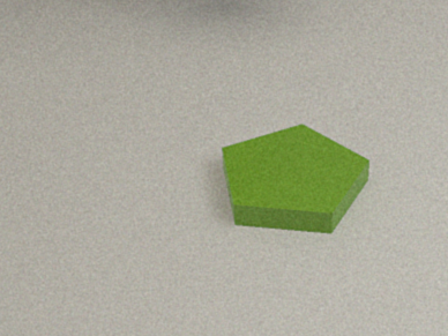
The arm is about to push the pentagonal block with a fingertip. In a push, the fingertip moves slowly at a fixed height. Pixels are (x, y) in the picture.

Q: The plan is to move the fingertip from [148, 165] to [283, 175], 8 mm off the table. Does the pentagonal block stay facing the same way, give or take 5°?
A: Yes
